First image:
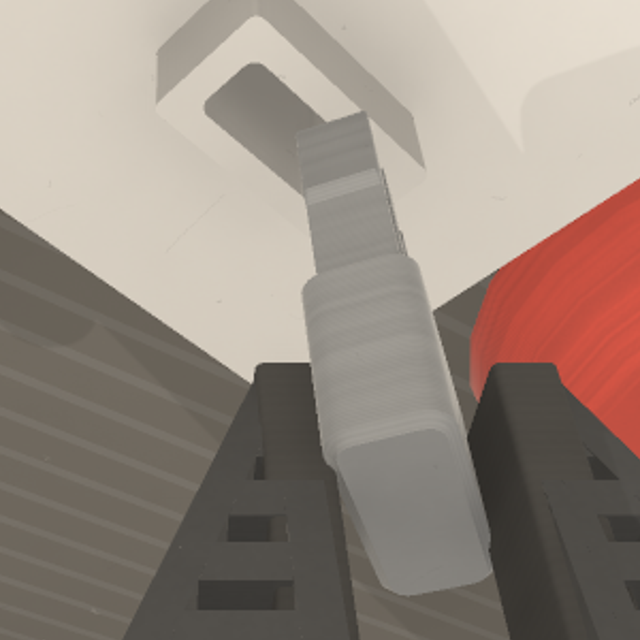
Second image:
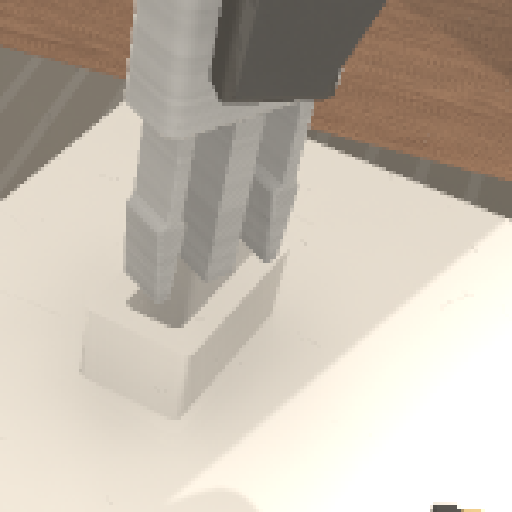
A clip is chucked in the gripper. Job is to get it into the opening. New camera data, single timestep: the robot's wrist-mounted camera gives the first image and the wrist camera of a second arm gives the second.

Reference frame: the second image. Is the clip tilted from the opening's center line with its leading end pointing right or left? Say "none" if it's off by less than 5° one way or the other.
none

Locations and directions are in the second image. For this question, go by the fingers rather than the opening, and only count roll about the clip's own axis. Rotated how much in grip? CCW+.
+22°

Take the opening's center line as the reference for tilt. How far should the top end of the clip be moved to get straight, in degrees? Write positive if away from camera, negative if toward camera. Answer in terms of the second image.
+2°

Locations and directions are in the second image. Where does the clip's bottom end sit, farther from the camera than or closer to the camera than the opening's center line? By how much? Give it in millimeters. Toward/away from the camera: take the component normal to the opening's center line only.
6.3 mm closer

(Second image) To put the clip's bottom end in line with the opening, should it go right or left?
Left

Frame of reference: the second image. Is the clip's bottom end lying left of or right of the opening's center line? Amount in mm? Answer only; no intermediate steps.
0.9 mm right

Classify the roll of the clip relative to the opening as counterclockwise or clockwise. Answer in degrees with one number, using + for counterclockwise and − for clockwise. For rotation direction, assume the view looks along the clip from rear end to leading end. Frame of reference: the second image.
-25
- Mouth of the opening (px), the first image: [294, 143]
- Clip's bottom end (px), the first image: [352, 190]
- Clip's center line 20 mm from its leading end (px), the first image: [376, 314]
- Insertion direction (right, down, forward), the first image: [0.02, -0.73, 0.69]
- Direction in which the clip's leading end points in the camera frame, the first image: [0.00, -0.74, 0.67]
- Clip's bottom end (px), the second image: [200, 263]
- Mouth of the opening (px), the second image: [191, 275]
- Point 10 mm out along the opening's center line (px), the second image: [203, 215]
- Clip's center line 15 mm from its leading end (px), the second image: [218, 167]
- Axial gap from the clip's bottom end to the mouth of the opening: 7.0 mm
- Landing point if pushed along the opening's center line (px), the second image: [192, 304]
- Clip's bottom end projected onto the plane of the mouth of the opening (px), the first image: [346, 153]
